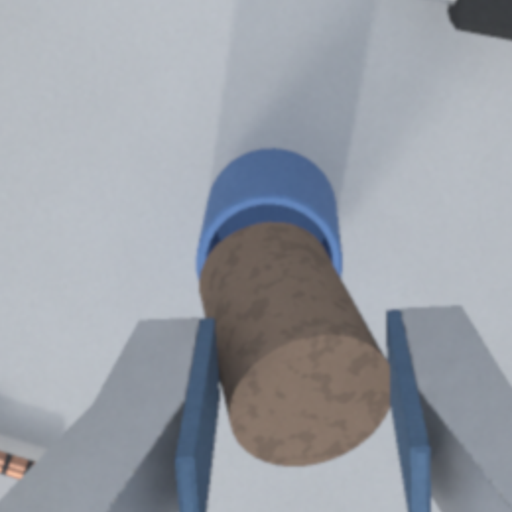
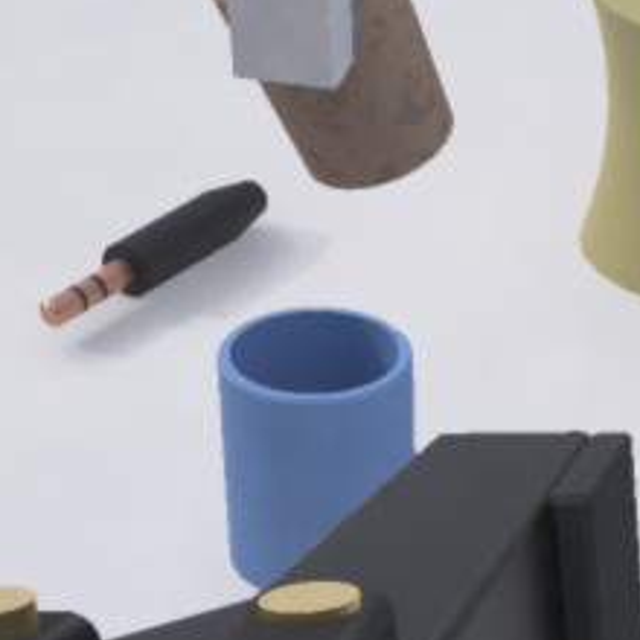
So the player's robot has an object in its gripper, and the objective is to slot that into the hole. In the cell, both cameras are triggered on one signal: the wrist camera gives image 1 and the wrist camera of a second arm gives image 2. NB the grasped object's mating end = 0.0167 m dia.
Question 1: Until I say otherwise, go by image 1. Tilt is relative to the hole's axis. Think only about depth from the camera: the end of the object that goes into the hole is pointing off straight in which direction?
Toward the camera
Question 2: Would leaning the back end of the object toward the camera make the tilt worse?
No
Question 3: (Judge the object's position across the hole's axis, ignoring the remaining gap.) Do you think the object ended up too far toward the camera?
Yes
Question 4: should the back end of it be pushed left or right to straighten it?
left
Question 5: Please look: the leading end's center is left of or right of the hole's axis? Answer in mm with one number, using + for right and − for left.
-0.6
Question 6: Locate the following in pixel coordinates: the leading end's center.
x=264, y=277
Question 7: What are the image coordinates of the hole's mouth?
x=269, y=265
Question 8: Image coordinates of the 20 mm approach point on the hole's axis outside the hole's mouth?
x=266, y=319
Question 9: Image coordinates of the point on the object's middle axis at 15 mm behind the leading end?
x=295, y=357
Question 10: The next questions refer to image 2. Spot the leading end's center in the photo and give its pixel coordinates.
x=379, y=139
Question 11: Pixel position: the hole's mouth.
x=315, y=351
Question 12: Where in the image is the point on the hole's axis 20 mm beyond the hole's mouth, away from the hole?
x=308, y=180
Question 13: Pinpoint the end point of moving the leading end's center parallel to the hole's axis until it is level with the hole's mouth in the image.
x=385, y=360
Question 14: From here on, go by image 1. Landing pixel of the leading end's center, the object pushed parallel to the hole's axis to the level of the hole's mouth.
x=267, y=213
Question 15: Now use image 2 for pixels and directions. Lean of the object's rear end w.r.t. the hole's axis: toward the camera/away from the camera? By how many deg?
Toward, 9°
